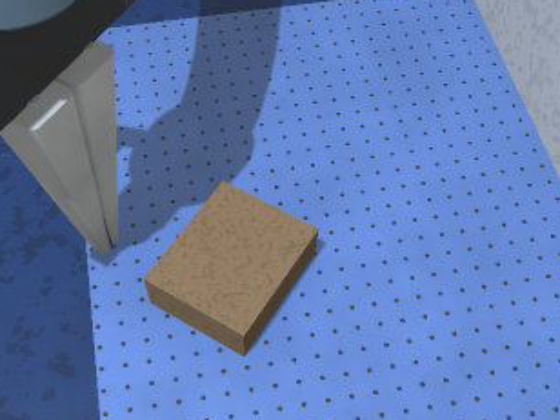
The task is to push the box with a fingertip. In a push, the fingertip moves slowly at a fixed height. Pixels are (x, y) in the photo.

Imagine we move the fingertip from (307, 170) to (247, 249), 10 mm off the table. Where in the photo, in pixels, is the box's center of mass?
(233, 266)

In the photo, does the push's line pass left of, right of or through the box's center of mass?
Through it

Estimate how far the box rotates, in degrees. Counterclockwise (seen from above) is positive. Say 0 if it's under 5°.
0
